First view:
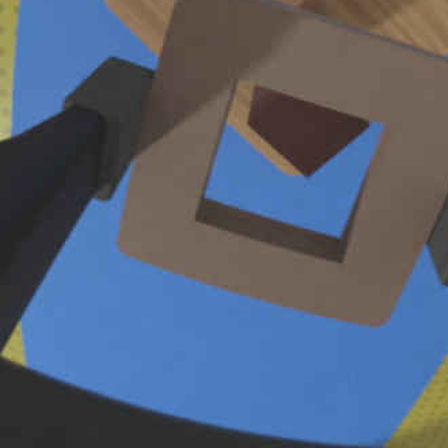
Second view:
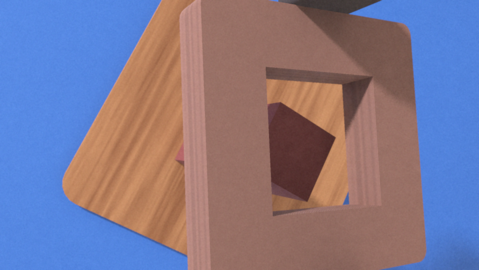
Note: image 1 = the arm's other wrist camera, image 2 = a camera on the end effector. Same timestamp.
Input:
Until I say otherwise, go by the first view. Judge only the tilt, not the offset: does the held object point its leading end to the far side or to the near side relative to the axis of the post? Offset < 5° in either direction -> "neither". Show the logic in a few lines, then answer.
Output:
If it were straight, the held object would be seen about 29° from end-on
It's seen about 22° from end-on
Its tail end leans 29 - 22 = 7° to the near side, so its leading end points to the far side
=> far side
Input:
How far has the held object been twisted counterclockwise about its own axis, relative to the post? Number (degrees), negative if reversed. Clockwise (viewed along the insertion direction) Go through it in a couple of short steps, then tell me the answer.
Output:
Across its leading end, its midline runs from x=157, y=111 to x=426, y=194
Matched to the post, that would run from x=191, y=53 to x=387, y=245
So it's rolled about 28° counterclockwise
=> 28
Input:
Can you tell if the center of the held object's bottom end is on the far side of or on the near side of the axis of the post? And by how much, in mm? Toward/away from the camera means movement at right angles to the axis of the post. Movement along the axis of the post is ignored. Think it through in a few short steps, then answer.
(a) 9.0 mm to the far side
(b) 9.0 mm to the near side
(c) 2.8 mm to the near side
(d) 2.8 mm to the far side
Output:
The first view: leading end at x=293, y=157, post at x=308, y=125
The second view: leading end at x=297, y=144, post at x=294, y=152
Let g be the gap along the axis, d the offset away from the first view's camera, and s the offset to the right in the first view
s ≈ -3.2 mm
In the first view it looks 5.9 mm out along the axis: 0.44 g + 0.9 d + 0.03 s = 5.9
In the second view it looks 0.6 mm out along the axis: 0.5 g - 0.8 d + 0.33 s = 0.6
Solving: g = 7.8 mm, d = 2.8 mm
=> d
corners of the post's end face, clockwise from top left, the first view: x=246, y=124, x=310, y=67, x=370, y=126, x=307, y=178
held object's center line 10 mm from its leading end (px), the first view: x=291, y=178
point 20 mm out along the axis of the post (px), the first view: x=312, y=177
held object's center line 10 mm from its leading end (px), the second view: x=326, y=140
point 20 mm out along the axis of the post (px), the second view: x=343, y=154
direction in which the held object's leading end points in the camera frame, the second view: [-0.50, 0.09, 0.86]
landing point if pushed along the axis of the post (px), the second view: x=280, y=144
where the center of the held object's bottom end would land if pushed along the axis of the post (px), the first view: x=293, y=138
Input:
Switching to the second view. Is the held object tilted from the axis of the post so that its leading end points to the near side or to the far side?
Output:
near side
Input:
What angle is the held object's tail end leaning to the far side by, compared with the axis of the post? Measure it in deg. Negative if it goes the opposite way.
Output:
7
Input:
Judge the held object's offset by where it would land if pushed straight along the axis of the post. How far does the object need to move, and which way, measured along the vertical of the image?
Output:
2.0 mm toward the bottom
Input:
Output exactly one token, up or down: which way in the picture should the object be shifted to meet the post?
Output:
down
